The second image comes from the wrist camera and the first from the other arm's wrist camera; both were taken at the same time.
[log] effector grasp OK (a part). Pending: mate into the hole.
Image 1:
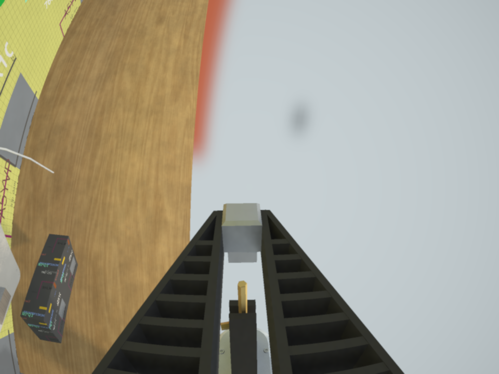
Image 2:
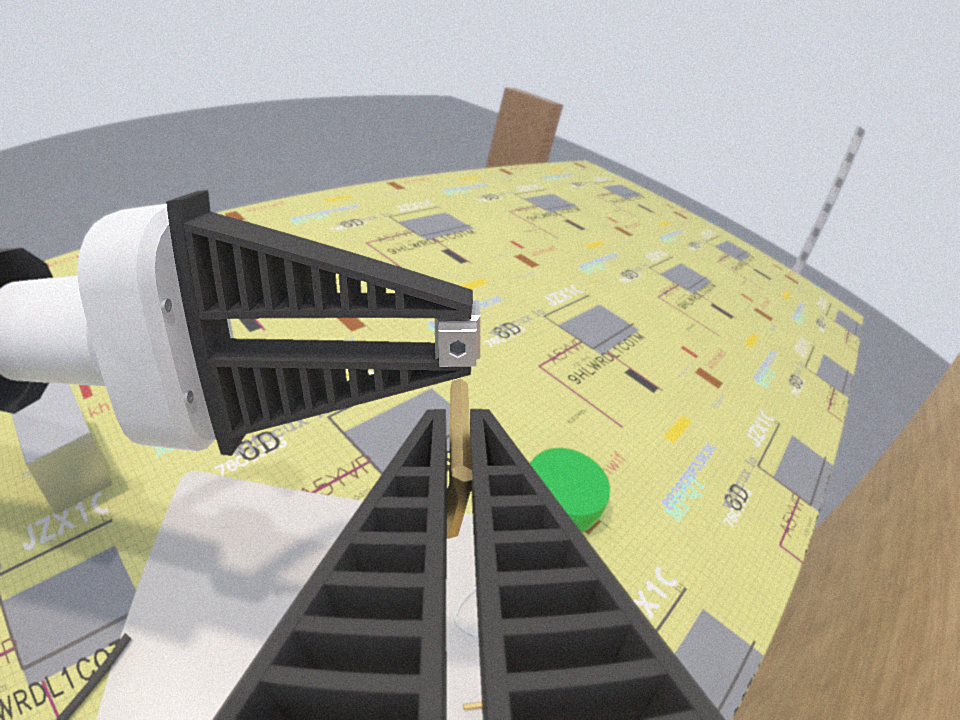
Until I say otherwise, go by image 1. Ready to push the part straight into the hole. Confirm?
Not yet. Roll the part 12 degrees counterclockwise, as seen from its tail end. Then push it straight in.
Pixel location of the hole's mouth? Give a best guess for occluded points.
(242, 254)
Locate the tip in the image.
(242, 283)
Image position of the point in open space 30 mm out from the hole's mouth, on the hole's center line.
(243, 293)
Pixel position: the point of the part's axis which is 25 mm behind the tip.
(242, 309)
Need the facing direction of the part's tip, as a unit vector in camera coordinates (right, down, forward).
[0.00, -0.86, -0.51]
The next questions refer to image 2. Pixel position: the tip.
(459, 385)
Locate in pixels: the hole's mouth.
(457, 349)
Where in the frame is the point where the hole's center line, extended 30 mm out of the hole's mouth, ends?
(458, 399)
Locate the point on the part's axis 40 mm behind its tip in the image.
(460, 482)
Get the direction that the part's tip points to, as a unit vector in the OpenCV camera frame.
[-0.04, -0.45, 0.89]
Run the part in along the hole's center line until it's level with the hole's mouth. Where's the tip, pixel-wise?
(458, 350)
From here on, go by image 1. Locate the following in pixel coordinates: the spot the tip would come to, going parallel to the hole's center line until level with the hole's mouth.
(241, 253)
